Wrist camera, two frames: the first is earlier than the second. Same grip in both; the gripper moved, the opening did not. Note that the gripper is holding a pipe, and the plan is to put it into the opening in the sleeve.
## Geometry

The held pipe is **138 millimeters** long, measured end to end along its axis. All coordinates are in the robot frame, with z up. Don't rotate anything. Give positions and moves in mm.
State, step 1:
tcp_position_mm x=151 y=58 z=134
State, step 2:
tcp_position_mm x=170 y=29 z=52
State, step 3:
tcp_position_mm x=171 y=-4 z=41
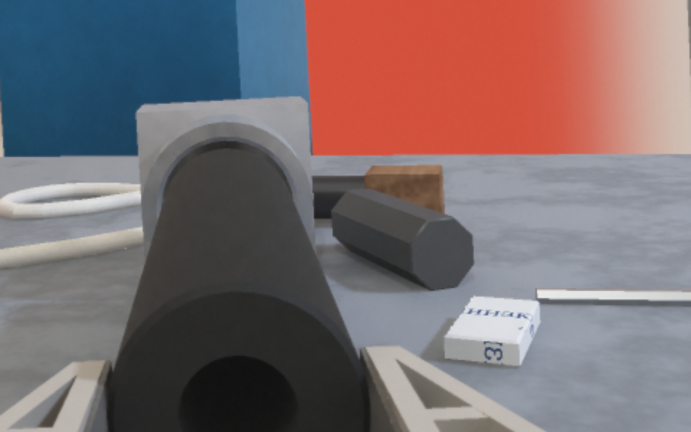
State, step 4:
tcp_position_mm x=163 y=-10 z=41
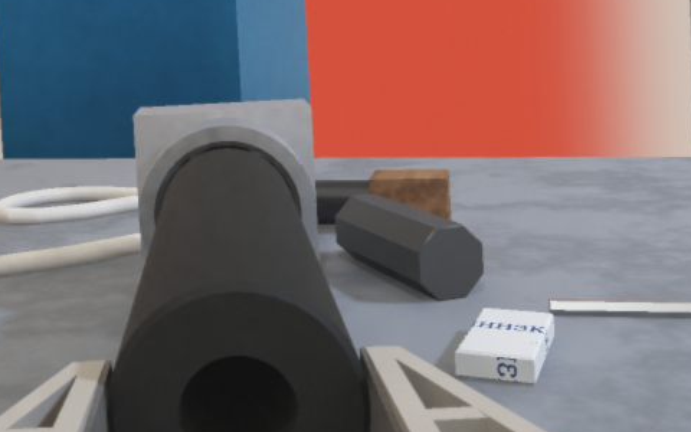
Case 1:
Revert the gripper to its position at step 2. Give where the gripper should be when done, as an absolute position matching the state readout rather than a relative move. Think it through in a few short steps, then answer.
Now at x=163 y=-10 z=41
Move by x=7 y=39 z=11
x: 163 + 7 = 170
y: -10 + 39 = 29
z: 41 + 11 = 52
Answer: x=170 y=29 z=52
